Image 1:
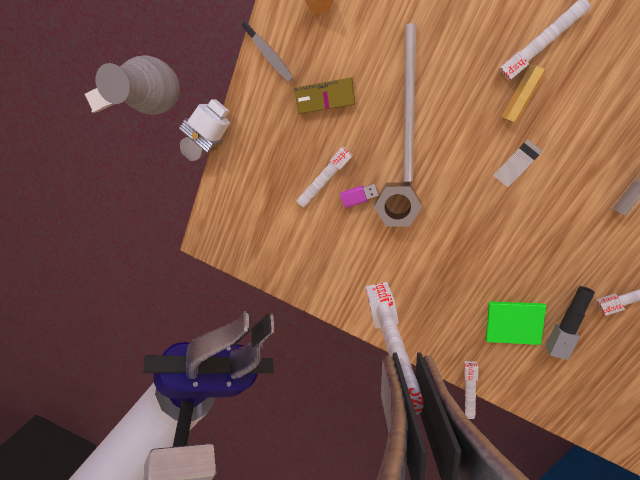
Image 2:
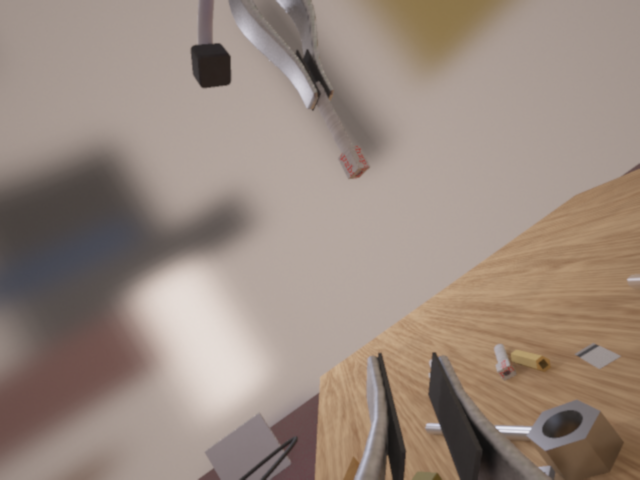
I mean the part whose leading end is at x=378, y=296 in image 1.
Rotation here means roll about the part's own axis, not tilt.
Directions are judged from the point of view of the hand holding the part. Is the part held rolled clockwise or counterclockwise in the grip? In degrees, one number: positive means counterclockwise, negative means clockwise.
13
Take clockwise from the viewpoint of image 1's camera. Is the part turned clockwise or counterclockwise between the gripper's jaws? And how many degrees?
13° counterclockwise
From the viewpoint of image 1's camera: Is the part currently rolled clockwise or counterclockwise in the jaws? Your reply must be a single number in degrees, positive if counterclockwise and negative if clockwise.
13
